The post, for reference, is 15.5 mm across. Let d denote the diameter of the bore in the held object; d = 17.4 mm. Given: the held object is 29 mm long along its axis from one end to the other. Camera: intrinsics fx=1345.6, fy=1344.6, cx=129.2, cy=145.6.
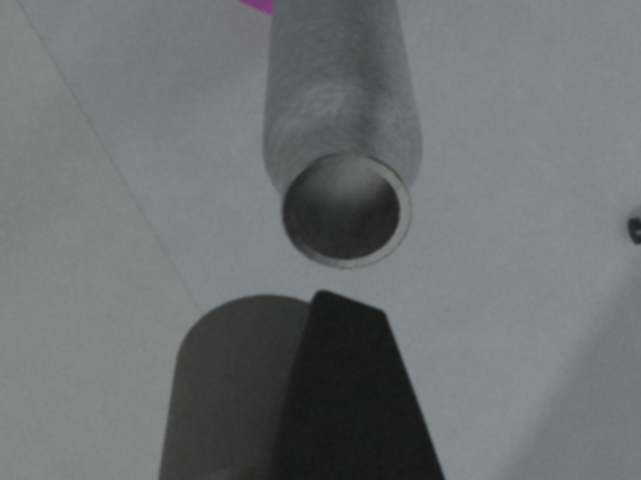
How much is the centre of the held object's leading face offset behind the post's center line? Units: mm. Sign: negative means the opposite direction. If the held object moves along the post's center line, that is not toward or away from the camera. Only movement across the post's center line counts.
+9.8
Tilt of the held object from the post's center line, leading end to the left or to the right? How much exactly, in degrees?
0 degrees
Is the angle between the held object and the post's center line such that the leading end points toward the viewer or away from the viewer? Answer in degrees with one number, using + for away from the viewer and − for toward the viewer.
0
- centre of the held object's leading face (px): x=270, y=375
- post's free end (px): x=345, y=212
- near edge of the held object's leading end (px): x=268, y=293
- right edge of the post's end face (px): x=412, y=212
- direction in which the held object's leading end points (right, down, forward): [0.11, -0.41, 0.91]
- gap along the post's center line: 19.9 mm
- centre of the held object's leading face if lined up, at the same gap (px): x=350, y=297
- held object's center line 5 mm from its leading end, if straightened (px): x=268, y=402
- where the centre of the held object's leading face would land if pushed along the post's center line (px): x=274, y=284
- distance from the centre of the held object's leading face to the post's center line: 13.0 mm
